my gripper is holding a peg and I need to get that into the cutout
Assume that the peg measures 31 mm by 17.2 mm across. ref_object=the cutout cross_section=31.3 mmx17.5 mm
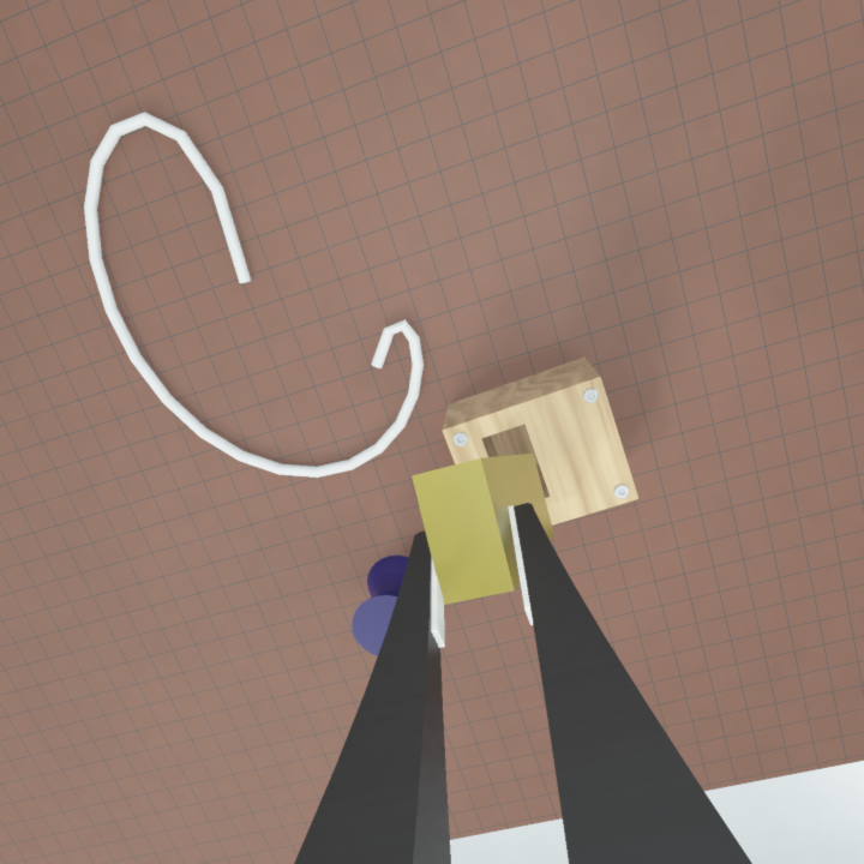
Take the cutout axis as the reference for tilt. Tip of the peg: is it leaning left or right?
Right.

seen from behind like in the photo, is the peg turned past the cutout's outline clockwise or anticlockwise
clockwise

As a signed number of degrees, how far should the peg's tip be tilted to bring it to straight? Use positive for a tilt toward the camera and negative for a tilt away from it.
+19°

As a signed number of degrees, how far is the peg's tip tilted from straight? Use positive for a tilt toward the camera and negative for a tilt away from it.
-19°

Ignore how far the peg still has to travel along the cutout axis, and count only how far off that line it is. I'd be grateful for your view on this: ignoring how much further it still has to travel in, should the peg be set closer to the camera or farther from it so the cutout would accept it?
closer

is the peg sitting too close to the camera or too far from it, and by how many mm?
too far from the camera, 8 mm
